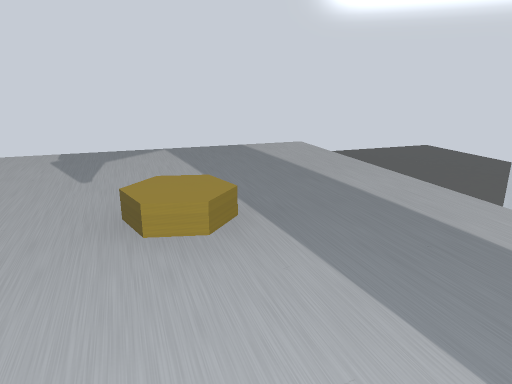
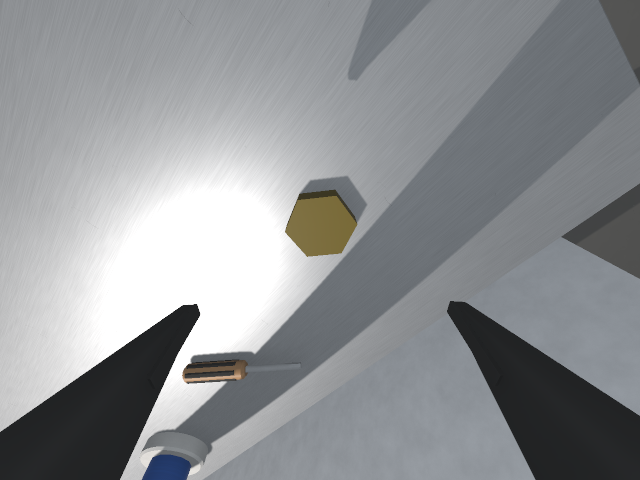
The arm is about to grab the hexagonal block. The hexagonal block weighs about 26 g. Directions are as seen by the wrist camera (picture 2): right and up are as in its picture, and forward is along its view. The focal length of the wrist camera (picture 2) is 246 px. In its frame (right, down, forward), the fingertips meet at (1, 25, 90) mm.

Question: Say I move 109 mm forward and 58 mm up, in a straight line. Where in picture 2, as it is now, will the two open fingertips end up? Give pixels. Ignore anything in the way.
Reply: (265, 199) and (378, 197)

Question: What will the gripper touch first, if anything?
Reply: The table
